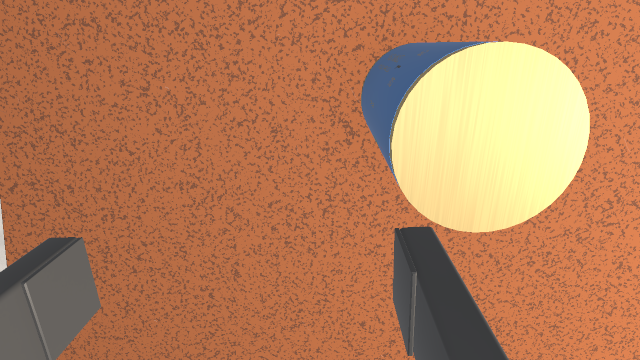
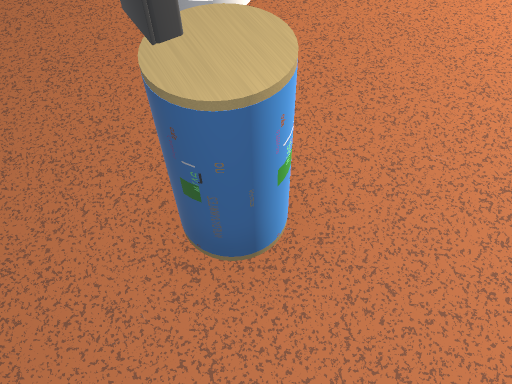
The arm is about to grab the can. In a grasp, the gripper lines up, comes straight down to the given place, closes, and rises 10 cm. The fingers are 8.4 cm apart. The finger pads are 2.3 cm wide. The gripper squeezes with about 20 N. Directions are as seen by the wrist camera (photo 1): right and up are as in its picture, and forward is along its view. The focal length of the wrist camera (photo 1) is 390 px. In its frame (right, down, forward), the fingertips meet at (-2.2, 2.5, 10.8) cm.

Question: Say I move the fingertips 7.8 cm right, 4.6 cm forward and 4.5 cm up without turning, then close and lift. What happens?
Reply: It's held firmly, and lifts cleanly.

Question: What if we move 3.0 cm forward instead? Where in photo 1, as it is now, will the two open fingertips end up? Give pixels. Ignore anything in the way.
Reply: (142, 252) and (377, 245)

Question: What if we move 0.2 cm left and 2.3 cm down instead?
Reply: (85, 355) and (386, 349)

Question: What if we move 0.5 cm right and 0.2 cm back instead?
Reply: (105, 275) and (412, 267)
